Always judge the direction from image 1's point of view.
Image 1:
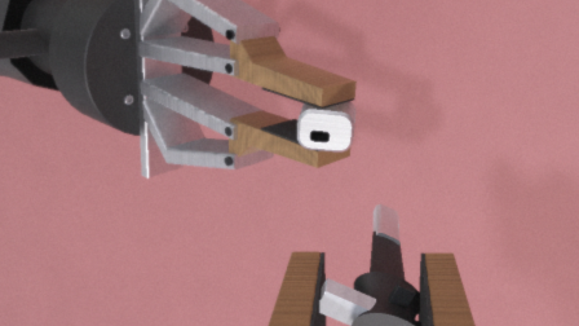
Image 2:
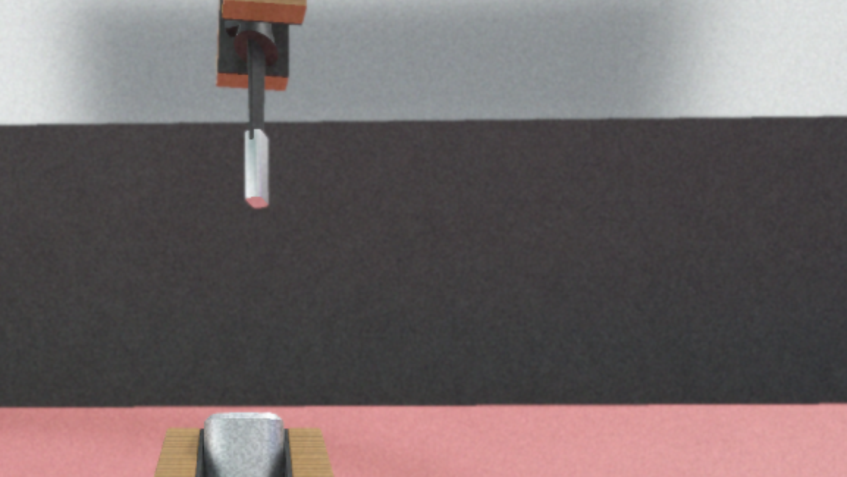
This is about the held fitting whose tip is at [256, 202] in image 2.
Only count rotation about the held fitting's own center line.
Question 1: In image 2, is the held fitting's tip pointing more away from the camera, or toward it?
Toward
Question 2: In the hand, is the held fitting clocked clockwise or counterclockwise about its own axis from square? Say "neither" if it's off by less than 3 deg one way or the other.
Clockwise
